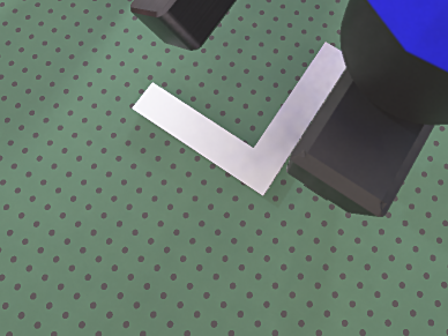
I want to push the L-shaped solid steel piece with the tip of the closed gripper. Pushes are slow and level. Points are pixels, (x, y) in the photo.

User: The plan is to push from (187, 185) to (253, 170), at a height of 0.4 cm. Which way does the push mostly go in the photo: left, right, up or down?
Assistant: right

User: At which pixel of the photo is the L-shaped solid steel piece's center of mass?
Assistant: (253, 122)

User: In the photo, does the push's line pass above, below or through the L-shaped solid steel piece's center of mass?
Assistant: Below it

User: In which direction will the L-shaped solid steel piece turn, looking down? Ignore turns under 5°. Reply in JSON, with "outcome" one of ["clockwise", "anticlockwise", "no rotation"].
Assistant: {"outcome": "anticlockwise"}
